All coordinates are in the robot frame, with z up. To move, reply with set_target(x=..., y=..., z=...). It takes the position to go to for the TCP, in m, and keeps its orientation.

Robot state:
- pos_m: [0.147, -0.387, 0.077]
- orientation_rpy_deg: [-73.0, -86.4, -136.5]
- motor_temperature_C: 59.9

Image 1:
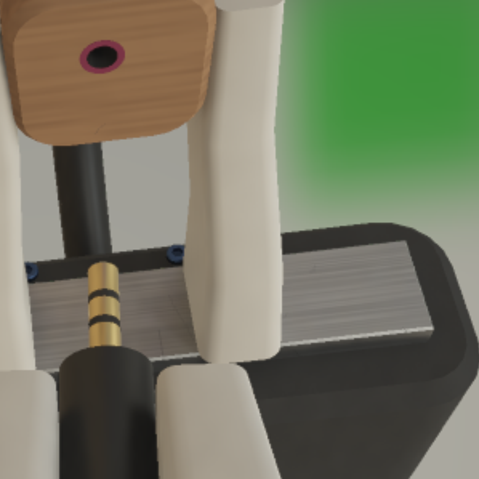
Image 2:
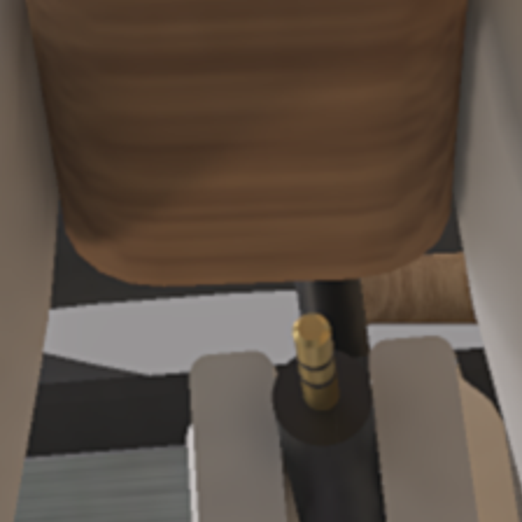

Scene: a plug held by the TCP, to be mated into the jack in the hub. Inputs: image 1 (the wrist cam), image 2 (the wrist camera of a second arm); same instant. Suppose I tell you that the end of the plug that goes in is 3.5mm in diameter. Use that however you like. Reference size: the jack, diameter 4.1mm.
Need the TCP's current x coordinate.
0.147
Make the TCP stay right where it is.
set_target(x=0.147, y=-0.387, z=0.077)
